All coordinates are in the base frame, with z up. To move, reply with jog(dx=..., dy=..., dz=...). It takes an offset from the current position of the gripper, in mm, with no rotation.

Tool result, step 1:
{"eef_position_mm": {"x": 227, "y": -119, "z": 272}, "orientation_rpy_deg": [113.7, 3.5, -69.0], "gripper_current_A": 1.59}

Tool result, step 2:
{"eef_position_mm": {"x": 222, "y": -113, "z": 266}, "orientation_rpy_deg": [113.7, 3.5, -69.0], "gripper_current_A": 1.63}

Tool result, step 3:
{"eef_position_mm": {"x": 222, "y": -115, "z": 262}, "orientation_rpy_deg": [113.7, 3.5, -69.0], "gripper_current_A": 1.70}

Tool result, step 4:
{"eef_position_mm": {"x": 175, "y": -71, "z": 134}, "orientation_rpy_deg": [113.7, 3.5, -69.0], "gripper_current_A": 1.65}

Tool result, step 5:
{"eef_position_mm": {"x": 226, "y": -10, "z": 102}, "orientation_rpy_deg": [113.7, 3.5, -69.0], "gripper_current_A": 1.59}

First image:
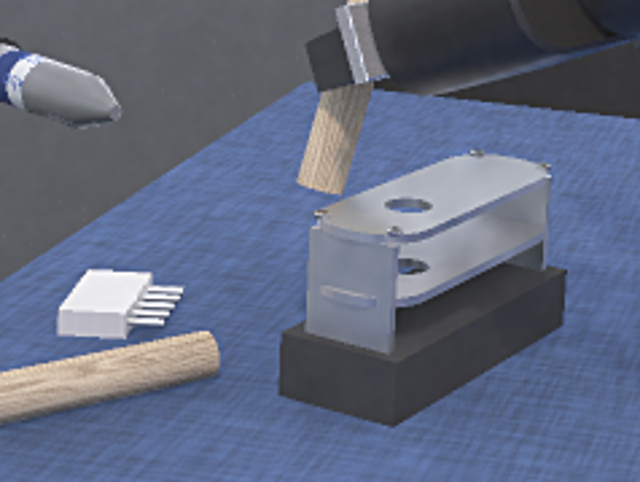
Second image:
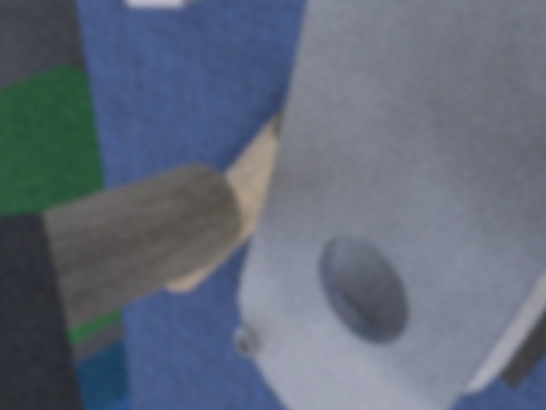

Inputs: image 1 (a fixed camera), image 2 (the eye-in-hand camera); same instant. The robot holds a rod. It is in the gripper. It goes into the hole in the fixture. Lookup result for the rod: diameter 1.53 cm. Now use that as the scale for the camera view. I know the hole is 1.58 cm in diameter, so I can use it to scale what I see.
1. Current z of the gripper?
102 mm
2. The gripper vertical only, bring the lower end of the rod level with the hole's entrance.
jog(dx=0, dy=0, dz=-2)
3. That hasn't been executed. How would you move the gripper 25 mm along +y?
jog(dx=0, dy=25, dz=0)
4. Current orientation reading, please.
[113.7, 3.5, -69.0]
